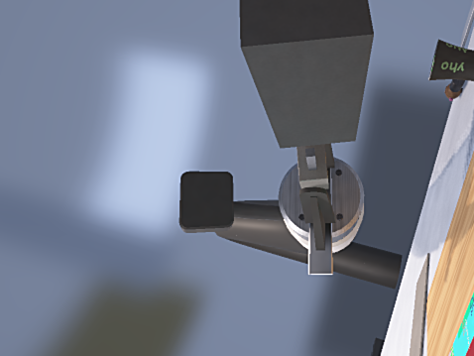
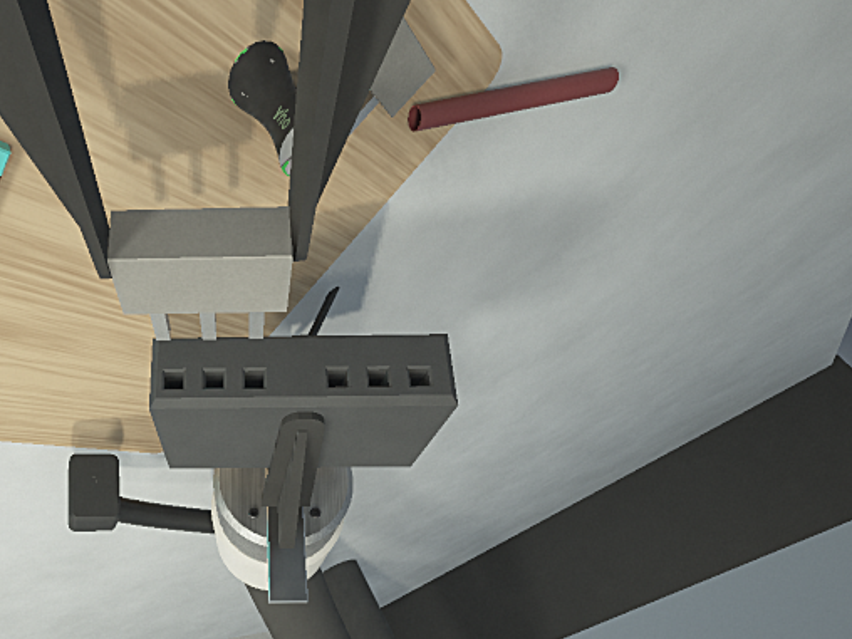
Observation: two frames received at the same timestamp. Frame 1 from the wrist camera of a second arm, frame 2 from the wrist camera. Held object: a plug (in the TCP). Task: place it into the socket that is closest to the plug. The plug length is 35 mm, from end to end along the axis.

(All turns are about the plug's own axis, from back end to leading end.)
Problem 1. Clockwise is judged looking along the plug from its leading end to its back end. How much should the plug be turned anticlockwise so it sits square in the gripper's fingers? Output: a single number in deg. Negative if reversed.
-5.3

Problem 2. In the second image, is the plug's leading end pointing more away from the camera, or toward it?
Away

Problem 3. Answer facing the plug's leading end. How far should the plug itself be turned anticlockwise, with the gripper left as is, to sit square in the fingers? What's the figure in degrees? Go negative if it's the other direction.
-5.3

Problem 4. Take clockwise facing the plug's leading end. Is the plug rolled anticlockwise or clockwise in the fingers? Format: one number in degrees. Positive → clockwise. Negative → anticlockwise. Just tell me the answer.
-5.3
